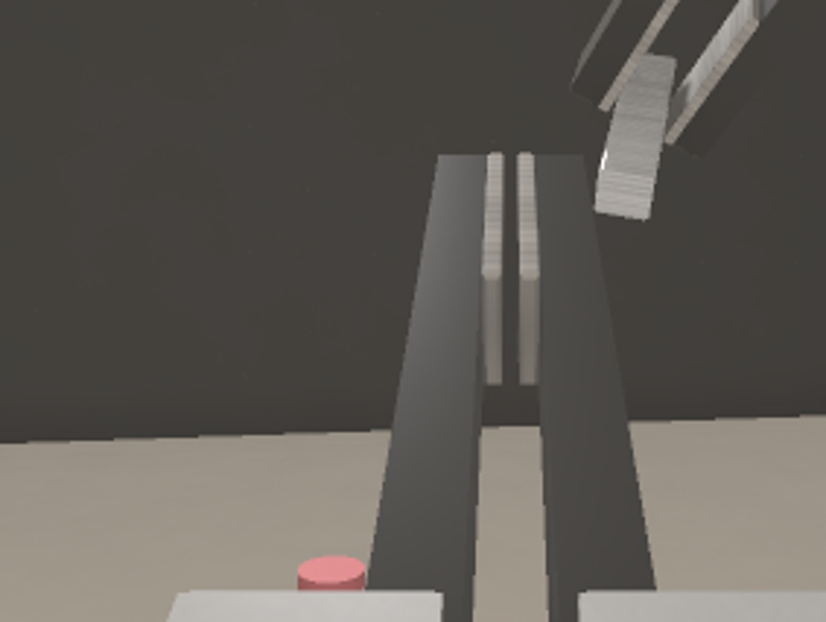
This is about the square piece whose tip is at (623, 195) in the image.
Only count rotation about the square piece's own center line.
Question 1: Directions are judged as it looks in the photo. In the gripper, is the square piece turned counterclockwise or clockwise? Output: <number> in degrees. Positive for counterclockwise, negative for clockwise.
21.9
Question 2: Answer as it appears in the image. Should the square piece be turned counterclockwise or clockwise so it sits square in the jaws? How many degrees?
21.9° clockwise
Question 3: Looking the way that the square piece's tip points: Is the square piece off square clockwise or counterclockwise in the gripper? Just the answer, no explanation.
Clockwise
